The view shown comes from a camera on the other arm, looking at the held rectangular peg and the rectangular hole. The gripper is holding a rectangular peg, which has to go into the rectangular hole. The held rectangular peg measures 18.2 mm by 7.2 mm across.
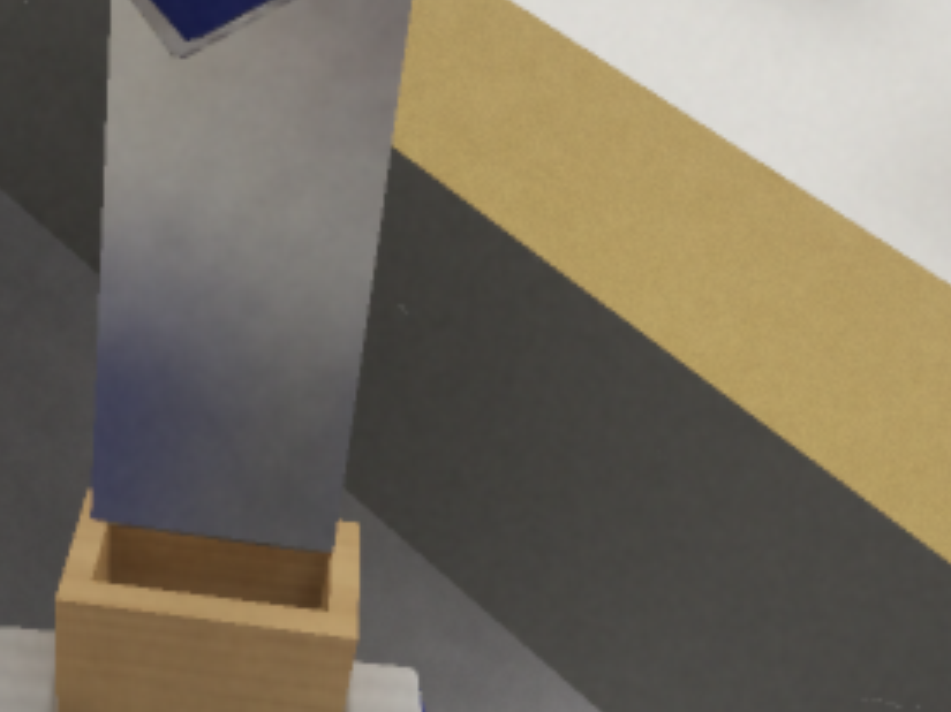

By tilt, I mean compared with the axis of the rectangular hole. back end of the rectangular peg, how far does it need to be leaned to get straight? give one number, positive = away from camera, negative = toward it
-9°
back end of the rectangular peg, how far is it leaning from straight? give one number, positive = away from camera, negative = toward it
+9°
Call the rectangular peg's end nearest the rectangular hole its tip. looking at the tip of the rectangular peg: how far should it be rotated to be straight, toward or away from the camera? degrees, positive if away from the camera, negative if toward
+9°
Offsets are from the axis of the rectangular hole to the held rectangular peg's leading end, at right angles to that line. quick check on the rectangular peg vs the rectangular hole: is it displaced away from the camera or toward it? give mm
toward the camera, 2.5 mm
